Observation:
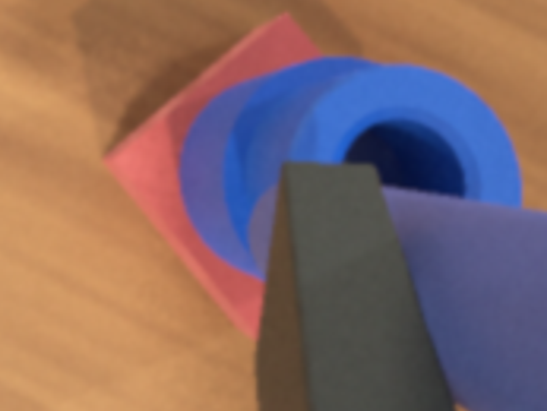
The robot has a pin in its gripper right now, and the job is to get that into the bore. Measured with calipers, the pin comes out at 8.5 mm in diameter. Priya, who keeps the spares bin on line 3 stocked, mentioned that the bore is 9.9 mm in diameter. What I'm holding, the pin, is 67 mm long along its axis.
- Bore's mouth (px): [405, 183]
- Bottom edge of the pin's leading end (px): [308, 291]
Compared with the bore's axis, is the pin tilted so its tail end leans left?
Yes
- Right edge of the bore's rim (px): [469, 183]
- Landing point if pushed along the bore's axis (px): [286, 231]
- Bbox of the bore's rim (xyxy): [342, 118, 469, 249]
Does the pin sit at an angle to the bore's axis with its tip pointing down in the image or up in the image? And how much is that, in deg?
Up, 1 degree
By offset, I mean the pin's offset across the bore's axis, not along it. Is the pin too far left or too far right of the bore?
left
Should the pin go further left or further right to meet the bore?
right
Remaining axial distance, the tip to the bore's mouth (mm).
Can't tell exactly when looking along the axis: roughly 0 to 11 mm. A side view would settle it.
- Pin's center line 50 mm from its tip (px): [531, 321]
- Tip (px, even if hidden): [306, 236]
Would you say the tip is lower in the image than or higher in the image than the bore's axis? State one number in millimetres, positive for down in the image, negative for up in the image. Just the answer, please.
4
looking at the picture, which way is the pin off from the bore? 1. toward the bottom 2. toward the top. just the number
1
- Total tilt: 2 degrees
